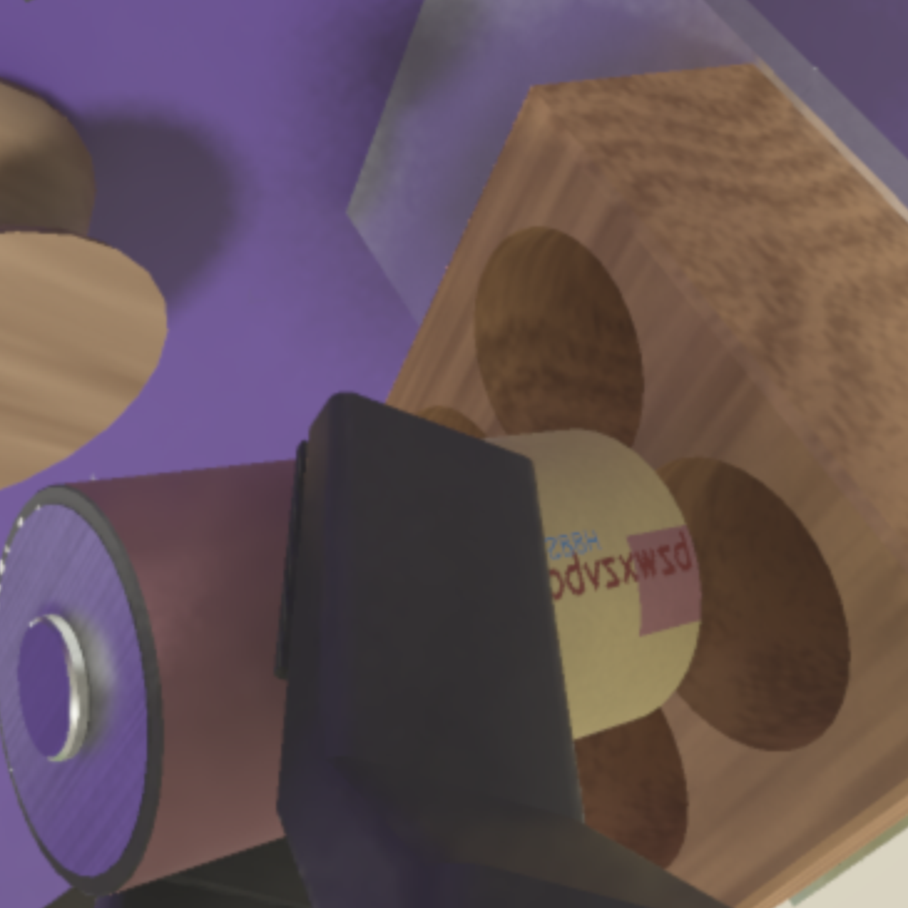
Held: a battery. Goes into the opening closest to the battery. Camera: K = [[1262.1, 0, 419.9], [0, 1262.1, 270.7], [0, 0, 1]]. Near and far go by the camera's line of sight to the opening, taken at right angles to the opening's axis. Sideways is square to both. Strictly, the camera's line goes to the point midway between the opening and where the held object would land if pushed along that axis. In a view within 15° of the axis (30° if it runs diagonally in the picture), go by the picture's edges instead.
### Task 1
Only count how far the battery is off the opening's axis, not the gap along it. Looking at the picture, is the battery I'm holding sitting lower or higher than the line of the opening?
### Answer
higher

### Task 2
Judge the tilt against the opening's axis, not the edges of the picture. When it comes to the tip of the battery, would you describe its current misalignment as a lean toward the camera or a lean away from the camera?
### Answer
Away

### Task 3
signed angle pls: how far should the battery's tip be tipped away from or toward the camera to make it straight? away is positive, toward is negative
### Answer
-10°

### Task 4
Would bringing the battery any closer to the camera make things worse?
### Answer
No

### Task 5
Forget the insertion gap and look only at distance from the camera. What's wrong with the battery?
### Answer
Too far from the camera.

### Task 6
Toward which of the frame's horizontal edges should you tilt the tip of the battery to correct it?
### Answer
Toward the top edge
